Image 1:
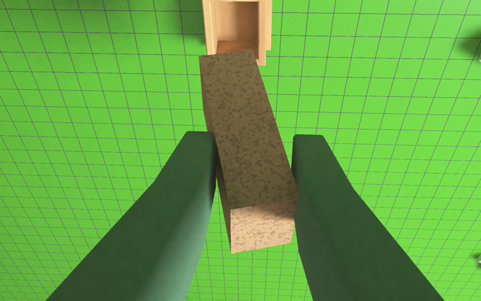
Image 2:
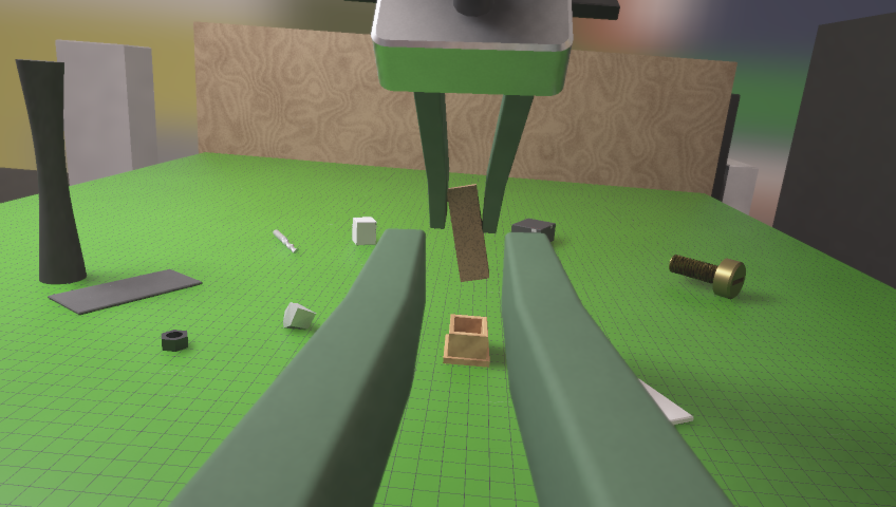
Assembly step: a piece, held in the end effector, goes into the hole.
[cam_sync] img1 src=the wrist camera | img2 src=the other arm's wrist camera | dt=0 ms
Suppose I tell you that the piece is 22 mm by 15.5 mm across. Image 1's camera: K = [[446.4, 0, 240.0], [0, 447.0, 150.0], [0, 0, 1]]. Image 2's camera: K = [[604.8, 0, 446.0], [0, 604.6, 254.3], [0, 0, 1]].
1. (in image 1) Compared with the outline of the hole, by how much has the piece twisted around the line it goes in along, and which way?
Clockwise, 2°.
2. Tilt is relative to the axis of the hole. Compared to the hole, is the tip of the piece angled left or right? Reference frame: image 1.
Left.
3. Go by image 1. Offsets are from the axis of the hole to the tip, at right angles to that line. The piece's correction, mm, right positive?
1.2 mm
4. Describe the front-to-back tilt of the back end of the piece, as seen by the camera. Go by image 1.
Leaning away from the camera
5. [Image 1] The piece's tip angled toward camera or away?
toward
